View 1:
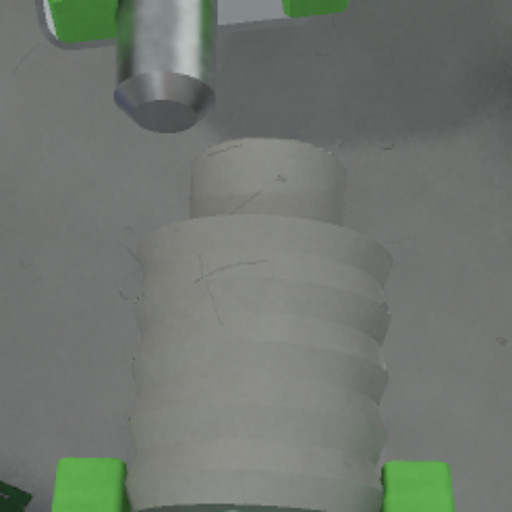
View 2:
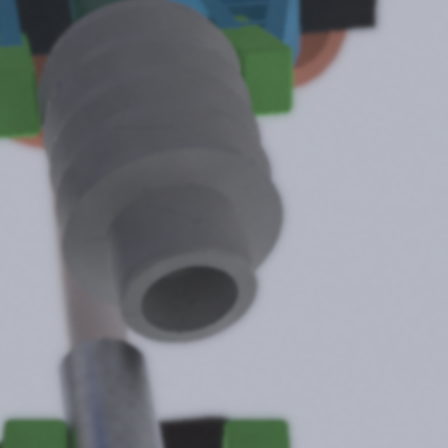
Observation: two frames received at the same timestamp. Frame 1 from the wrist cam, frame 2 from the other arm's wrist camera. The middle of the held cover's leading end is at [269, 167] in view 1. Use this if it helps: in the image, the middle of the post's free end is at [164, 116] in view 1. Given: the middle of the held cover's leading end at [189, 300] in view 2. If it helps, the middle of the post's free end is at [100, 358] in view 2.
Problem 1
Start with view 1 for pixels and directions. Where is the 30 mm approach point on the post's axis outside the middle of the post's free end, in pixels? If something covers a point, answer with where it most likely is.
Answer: [158, 456]
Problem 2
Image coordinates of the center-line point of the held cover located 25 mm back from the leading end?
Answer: [256, 447]
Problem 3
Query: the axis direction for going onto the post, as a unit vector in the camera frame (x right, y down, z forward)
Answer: [0.00, -0.98, 0.21]
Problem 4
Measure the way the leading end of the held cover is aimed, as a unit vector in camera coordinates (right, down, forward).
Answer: [0.04, -0.99, 0.12]
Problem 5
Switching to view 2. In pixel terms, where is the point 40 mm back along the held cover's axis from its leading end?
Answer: [123, 29]
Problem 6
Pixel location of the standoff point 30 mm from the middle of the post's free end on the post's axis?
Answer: [72, 161]
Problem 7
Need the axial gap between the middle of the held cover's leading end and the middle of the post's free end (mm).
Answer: 2.5 mm
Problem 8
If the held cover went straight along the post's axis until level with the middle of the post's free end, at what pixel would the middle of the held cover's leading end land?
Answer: [193, 318]
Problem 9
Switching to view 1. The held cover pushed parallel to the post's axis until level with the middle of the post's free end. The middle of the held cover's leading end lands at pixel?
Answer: [269, 141]
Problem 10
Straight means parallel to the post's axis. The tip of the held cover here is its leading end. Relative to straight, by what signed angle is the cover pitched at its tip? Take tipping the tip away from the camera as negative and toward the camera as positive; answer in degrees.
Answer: +5.3°
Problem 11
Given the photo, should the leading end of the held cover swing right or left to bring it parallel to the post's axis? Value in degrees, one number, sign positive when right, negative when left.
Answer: -2.2
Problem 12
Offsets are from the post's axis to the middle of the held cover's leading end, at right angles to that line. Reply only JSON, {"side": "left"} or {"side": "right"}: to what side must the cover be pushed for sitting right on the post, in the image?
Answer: {"side": "left"}
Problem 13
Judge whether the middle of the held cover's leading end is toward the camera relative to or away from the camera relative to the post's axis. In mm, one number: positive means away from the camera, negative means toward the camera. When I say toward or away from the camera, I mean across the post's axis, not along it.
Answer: +3.9
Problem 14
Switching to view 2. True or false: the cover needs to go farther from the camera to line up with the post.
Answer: True
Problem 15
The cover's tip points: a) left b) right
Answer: b
